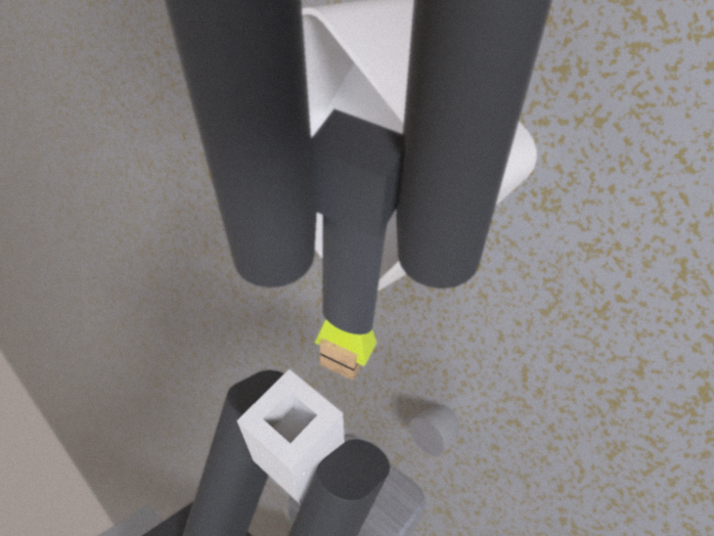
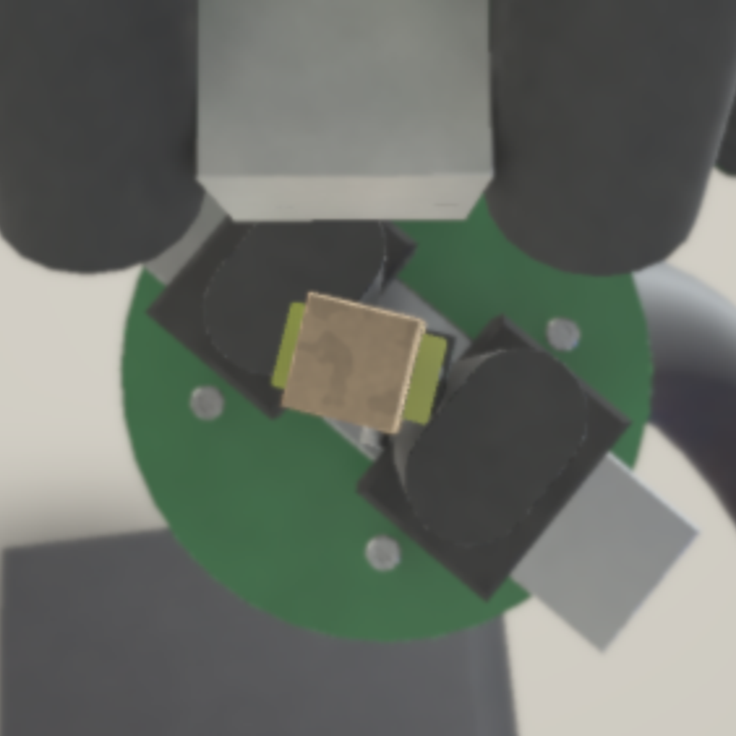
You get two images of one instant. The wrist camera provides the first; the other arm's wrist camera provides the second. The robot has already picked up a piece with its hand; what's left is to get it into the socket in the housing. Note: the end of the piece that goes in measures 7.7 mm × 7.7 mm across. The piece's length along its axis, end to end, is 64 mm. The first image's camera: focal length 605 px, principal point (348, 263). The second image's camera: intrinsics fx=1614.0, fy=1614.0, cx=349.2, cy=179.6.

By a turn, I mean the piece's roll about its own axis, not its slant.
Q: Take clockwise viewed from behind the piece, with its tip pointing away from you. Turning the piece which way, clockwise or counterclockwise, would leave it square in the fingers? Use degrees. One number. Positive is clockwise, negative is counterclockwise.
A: -26
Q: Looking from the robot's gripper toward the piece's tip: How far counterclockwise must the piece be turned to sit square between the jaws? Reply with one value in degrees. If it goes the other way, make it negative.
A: 26
